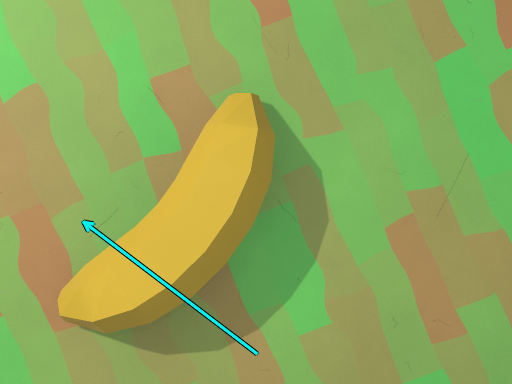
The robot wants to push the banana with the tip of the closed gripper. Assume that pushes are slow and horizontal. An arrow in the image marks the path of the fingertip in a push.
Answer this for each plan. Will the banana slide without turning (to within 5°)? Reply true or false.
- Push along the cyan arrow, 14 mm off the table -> false
